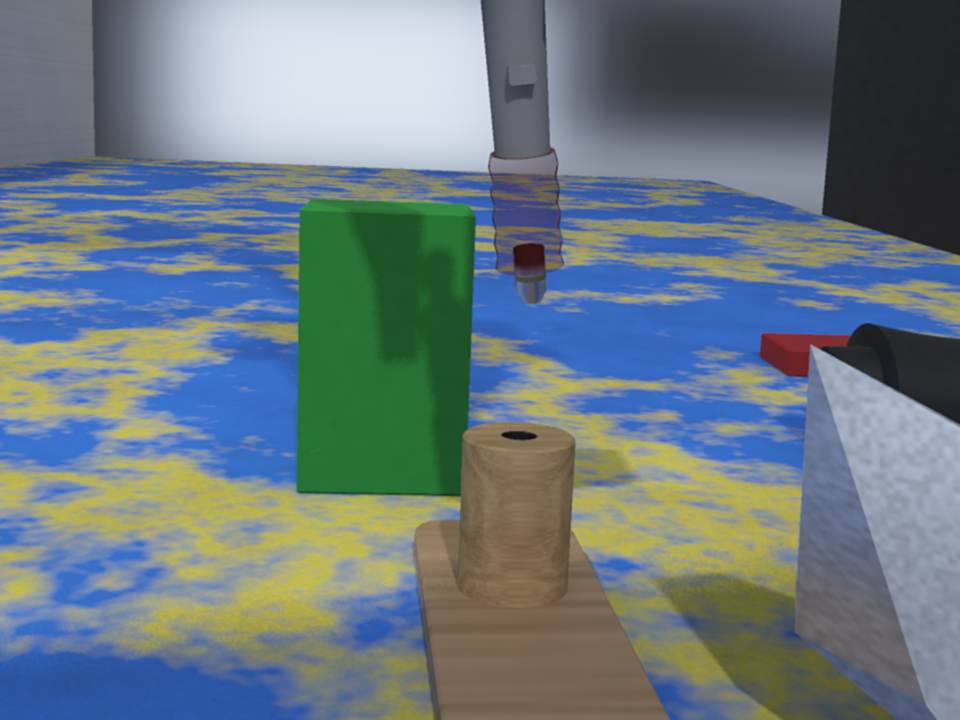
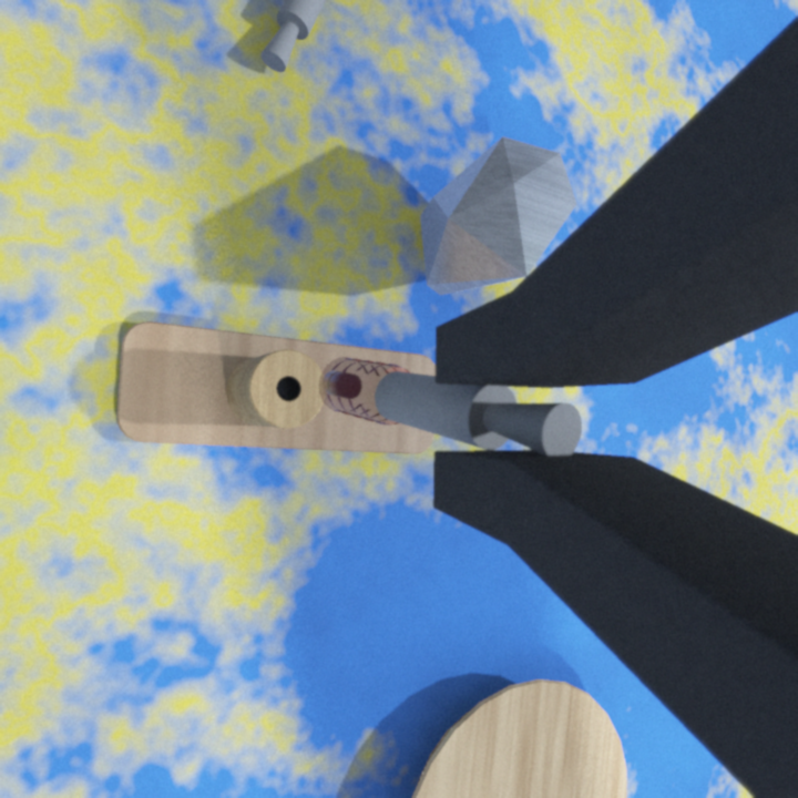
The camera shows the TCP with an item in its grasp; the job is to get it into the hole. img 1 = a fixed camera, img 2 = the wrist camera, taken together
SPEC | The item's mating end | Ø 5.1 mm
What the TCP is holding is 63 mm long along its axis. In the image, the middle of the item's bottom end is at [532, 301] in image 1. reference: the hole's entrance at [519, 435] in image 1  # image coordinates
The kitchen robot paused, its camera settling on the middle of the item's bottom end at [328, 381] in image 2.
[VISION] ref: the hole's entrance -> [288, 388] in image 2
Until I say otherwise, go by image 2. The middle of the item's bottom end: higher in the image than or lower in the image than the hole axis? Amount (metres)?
higher, 0.0005 m
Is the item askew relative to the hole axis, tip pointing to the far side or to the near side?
near side
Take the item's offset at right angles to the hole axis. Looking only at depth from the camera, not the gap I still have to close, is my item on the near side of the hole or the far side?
It's on the far side.
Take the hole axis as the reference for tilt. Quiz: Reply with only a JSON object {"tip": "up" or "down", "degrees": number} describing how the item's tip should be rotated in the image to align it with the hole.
{"tip": "down", "degrees": 9}
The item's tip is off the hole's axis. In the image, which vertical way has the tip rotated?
Up
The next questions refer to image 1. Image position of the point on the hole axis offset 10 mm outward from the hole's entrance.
[521, 377]
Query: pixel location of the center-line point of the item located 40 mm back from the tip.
[516, 53]
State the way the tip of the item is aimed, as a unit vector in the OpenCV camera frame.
[0.07, 0.93, 0.35]
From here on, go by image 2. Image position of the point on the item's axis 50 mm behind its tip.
[493, 416]
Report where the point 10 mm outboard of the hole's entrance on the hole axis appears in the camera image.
[301, 387]
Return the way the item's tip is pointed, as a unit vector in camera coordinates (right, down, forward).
[-0.57, -0.14, 0.81]
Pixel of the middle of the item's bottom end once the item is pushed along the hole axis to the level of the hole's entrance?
[295, 385]
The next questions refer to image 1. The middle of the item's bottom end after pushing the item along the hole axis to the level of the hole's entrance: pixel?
[525, 438]
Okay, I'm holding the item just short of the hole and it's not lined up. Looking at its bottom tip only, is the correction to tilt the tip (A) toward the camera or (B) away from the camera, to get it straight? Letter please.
A
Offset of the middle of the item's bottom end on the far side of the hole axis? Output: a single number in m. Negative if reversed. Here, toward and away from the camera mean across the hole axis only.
-0.0015
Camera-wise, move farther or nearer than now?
Farther
